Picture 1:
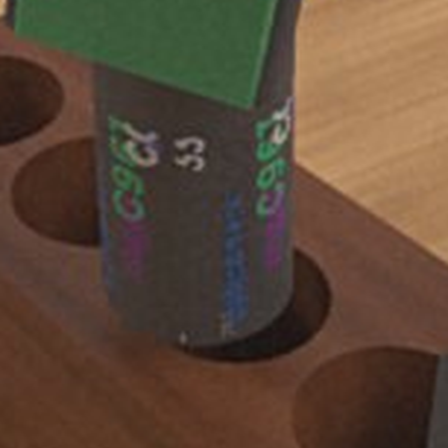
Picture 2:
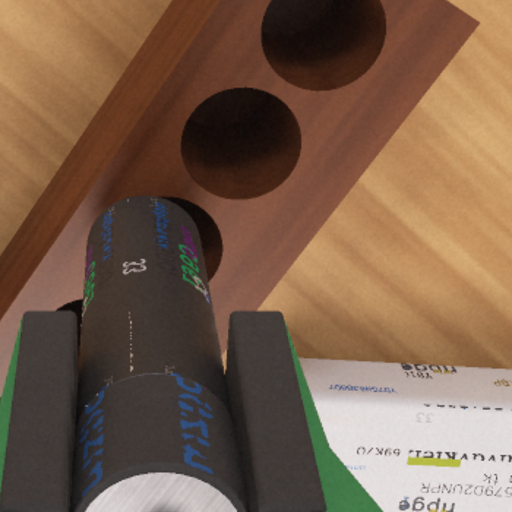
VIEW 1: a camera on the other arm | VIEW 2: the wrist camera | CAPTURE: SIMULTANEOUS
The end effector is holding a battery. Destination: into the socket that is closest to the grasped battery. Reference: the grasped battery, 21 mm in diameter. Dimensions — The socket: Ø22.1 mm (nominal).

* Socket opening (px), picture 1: (234, 294)
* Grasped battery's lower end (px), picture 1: (197, 281)
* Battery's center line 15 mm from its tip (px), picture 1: (194, 173)
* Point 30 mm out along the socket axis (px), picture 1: (232, 77)
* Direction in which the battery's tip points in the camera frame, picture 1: [0.06, 0.87, 0.49]
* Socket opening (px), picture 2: (164, 249)
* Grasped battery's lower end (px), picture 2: (143, 246)
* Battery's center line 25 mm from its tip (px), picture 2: (148, 321)
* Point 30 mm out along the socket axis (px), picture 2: (173, 339)
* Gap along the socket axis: 4.6 mm
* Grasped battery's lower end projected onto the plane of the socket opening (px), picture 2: (143, 235)
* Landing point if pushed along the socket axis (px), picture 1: (198, 312)
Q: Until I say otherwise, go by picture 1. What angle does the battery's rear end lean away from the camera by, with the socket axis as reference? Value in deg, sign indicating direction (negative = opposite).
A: 0
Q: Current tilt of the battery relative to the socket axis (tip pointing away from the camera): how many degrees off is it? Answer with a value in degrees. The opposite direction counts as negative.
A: 0
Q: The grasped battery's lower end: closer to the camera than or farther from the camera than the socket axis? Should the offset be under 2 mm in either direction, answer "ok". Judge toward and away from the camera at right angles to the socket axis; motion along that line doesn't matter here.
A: Closer
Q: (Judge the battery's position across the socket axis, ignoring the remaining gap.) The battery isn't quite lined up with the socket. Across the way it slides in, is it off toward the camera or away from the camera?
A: toward
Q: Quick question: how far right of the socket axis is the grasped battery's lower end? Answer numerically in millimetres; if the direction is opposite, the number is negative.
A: -4.1
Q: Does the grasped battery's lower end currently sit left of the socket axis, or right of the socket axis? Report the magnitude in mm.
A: 4.1 mm left
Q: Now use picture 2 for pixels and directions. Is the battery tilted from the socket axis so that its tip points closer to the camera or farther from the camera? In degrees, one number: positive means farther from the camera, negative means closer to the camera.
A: 0
